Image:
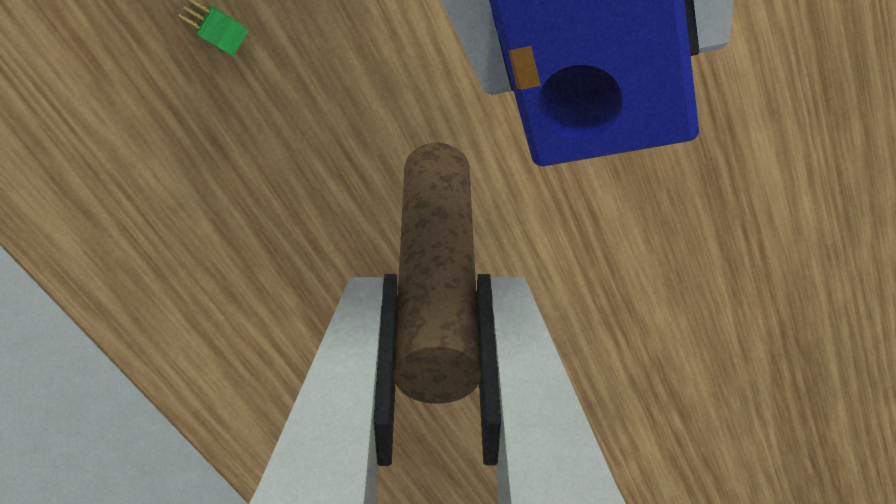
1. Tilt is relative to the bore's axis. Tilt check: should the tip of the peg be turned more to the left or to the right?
right
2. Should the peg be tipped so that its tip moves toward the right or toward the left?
Its tip should move toward the right.
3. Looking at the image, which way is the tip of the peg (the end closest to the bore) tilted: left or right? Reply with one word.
left
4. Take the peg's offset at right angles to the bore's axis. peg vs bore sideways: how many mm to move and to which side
27.3 mm, right
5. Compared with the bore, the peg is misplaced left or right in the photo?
Left
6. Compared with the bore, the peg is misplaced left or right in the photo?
Left
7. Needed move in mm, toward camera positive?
19.7 mm
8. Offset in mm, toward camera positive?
-19.7 mm
